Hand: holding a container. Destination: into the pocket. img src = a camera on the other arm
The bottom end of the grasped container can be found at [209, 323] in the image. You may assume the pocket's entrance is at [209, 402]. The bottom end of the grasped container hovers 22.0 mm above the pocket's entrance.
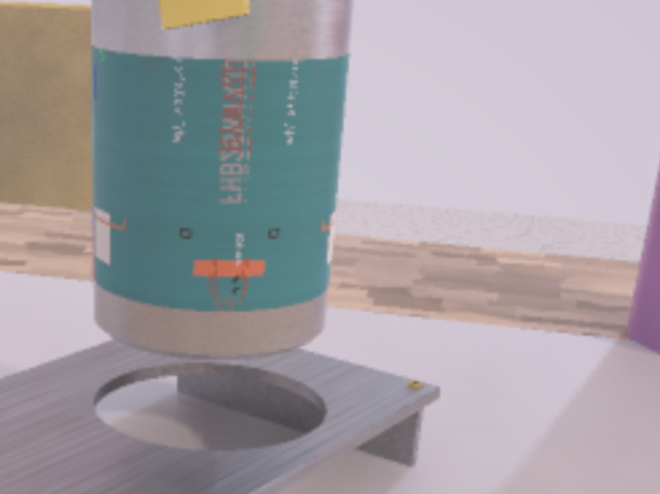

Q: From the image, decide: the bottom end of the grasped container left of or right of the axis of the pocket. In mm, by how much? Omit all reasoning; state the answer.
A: Left, 1.1 mm
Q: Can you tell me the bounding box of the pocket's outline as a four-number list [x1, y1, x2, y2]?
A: [93, 362, 326, 450]
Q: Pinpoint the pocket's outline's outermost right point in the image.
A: [326, 407]
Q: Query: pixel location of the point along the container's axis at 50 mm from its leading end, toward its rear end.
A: [216, 128]
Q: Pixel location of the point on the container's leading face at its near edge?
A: [207, 360]
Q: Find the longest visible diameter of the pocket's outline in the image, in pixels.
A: 233 px
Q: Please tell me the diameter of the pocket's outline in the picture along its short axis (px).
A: 87 px
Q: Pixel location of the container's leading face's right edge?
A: [316, 327]
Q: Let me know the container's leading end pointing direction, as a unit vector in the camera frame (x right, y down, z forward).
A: [-0.03, 0.89, 0.45]
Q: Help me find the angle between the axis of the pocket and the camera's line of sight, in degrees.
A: 68 deg
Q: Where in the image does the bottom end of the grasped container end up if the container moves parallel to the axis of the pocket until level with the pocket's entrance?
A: [206, 400]
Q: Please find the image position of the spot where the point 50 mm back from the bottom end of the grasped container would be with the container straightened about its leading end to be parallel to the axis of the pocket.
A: [216, 128]
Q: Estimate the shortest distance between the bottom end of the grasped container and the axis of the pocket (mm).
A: 1.8 mm
